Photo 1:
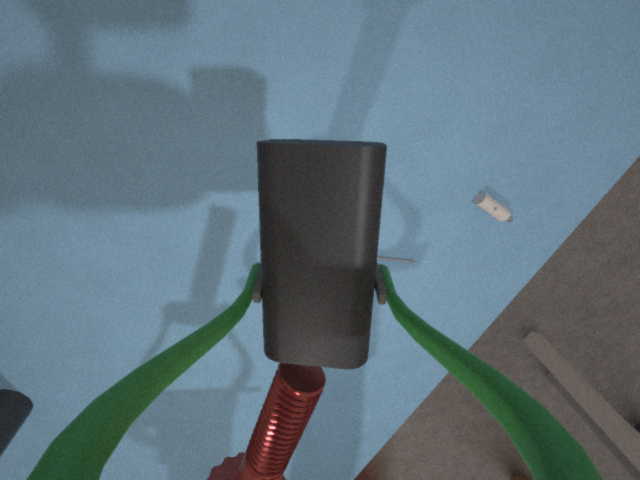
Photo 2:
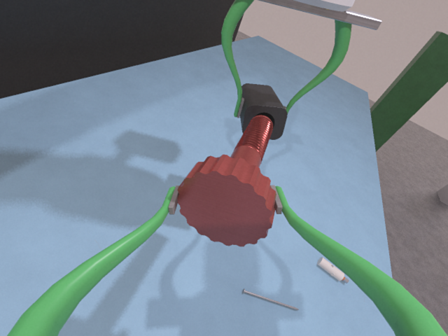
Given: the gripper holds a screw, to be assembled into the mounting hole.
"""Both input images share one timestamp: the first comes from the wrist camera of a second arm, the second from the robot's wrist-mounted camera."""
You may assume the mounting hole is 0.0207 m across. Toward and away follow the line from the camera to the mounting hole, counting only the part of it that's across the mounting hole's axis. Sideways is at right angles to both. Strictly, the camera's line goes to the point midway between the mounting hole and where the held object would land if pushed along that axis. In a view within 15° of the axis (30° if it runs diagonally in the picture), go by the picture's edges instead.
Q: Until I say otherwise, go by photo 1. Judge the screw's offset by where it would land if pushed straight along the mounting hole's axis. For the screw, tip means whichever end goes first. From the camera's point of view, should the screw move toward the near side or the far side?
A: Toward the far side.
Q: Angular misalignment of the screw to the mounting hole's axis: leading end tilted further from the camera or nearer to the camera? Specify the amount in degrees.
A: nearer, 5 degrees
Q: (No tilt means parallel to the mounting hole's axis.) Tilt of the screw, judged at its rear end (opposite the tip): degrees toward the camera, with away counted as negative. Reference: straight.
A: -5°
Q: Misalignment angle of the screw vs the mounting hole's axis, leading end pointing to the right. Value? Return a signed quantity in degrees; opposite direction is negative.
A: 17
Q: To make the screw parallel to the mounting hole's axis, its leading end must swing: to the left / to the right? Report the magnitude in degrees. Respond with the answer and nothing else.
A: left, 17 degrees
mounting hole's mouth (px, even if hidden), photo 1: (315, 337)
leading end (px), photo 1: (302, 372)
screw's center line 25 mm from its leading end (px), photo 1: (284, 415)
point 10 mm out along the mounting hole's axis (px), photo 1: (314, 359)
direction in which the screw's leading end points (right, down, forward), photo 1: [0.32, -0.87, -0.38]
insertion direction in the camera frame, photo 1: [0.03, -0.94, -0.33]
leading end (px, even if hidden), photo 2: (261, 126)
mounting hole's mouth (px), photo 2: (262, 123)
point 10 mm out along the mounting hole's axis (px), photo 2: (264, 128)
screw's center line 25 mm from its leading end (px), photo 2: (254, 139)
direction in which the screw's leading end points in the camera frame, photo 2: [0.31, -0.54, 0.78]
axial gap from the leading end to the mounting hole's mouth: 13.9 mm
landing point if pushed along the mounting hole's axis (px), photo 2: (259, 119)
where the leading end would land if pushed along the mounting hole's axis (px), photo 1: (303, 342)
